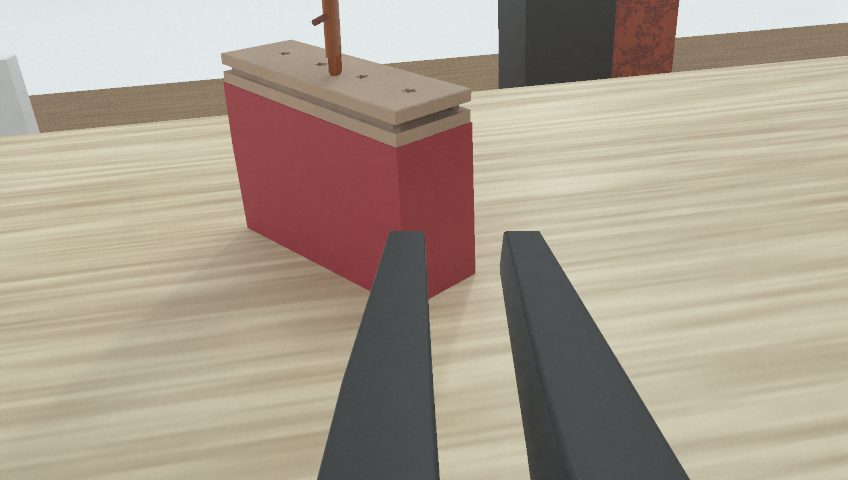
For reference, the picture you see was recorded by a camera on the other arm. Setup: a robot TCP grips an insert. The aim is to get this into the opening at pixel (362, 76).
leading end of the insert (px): [335, 75]
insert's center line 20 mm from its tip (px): [331, 14]
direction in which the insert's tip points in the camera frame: [0.01, 0.88, 0.48]
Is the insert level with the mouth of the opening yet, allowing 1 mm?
yes
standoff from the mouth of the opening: 0 mm
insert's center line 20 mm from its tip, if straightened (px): [331, 14]
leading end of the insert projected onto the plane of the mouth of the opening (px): [335, 75]
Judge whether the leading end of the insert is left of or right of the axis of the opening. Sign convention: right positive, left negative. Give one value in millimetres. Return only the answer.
-9
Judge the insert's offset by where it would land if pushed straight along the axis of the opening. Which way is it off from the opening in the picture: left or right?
Left
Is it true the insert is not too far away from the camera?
No
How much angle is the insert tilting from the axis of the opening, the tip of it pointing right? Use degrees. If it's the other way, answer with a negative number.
0
